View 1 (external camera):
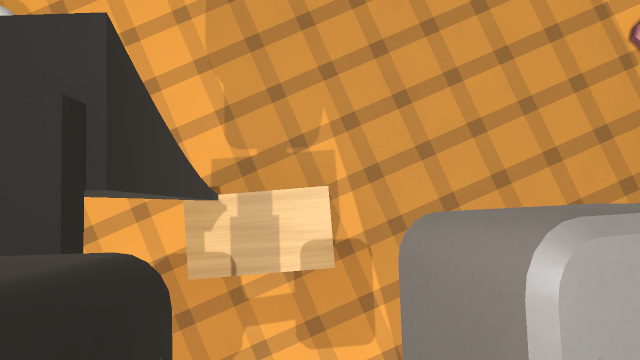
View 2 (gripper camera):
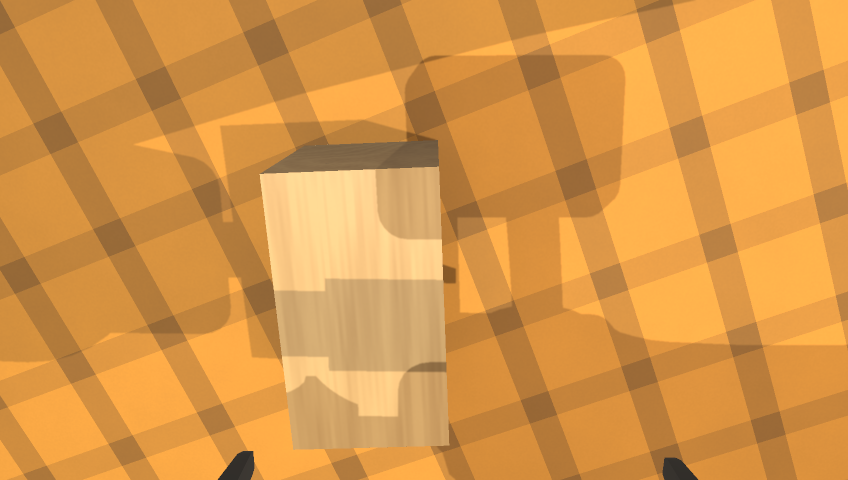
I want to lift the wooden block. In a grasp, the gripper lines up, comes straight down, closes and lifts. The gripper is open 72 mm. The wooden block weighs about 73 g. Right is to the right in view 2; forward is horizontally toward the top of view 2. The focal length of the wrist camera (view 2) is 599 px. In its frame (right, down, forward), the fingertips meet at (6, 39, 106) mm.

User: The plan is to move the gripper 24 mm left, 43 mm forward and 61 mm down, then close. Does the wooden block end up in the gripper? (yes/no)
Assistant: yes

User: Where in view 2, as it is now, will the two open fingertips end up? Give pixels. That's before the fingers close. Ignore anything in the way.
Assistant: (216, 162) and (499, 164)

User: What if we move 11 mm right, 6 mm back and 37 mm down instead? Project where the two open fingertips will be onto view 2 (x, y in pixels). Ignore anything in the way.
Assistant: (345, 382) and (647, 386)

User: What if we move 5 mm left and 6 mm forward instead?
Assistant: (223, 429) and (639, 435)
